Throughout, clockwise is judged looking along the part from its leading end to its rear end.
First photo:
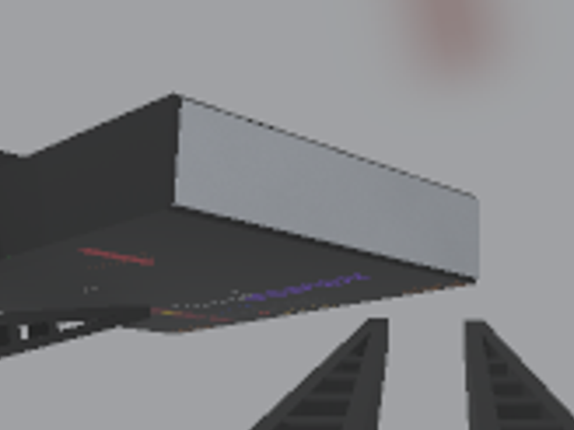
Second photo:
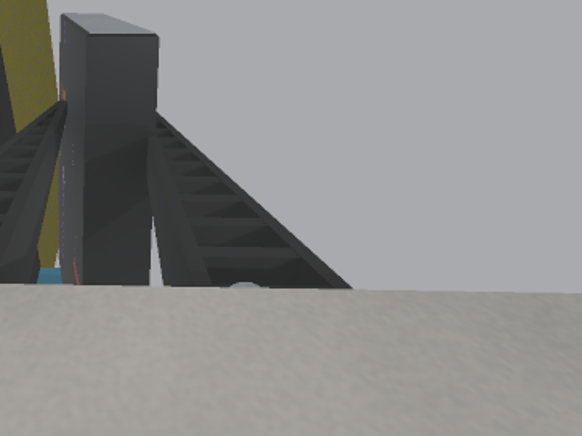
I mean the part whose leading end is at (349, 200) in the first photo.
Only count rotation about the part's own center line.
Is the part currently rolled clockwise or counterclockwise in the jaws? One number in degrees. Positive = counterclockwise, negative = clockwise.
-11
